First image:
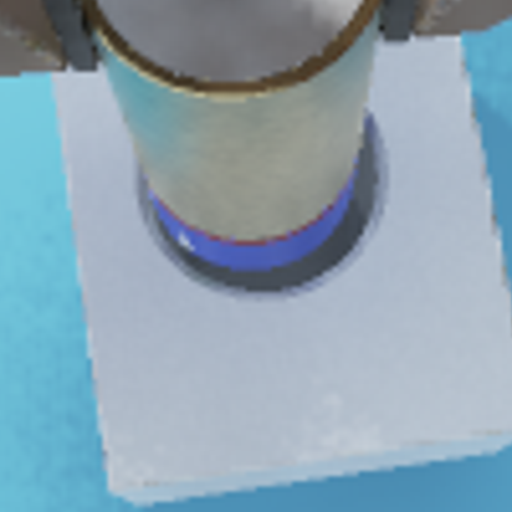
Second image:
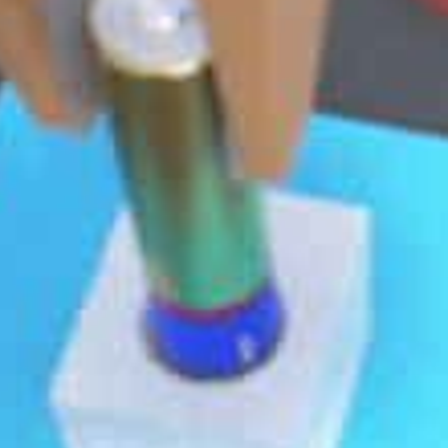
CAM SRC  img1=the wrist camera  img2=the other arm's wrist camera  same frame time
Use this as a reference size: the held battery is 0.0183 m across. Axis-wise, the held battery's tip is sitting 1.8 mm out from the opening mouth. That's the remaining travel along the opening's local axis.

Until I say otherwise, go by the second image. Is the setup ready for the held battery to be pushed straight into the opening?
Yes. It's lined up and straight, so slide it straight in.
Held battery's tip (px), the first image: (250, 167)
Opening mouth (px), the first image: (261, 174)
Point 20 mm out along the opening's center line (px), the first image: (257, 125)
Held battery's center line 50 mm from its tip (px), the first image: (236, 13)
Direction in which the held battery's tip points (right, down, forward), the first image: [0.09, 0.25, 0.96]
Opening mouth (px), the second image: (213, 320)
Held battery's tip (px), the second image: (217, 317)
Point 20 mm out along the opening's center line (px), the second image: (199, 243)
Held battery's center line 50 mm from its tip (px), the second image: (179, 96)
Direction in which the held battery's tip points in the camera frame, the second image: [-0.01, 0.49, 0.87]
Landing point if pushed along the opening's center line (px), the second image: (218, 323)
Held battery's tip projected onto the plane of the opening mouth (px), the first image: (251, 171)

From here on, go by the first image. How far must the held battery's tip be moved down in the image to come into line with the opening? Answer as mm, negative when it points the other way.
0
